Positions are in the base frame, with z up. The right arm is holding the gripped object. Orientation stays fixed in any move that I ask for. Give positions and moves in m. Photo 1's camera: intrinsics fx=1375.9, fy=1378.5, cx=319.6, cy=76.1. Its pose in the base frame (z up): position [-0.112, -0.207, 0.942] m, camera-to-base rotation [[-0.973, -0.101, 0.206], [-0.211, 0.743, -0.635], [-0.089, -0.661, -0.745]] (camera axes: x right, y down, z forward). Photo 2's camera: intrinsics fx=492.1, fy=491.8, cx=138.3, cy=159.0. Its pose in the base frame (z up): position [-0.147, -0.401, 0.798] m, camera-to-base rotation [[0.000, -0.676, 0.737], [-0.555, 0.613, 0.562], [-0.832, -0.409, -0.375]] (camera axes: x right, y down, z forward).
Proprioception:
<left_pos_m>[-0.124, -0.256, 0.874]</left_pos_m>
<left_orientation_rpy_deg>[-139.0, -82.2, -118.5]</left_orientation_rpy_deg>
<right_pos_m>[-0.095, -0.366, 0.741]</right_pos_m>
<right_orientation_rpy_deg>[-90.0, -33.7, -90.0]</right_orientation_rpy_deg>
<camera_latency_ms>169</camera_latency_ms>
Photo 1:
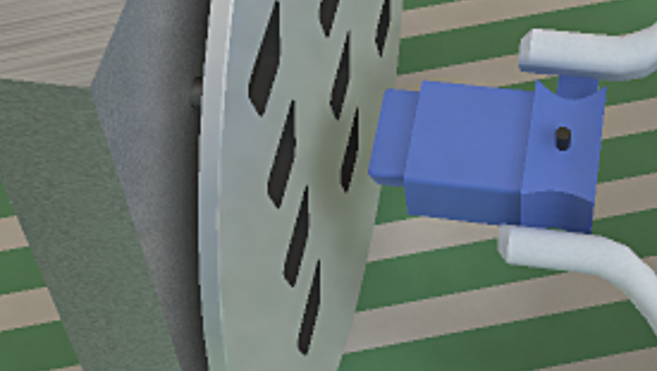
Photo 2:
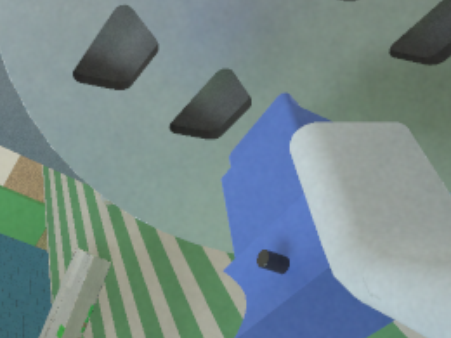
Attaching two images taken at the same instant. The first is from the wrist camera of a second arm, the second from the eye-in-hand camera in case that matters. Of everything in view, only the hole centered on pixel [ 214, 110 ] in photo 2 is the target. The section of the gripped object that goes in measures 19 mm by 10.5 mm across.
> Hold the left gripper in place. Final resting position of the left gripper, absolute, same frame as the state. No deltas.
[-0.124, -0.256, 0.874]
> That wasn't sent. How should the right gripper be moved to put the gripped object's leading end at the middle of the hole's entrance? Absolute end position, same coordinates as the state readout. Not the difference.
[-0.080, -0.356, 0.746]
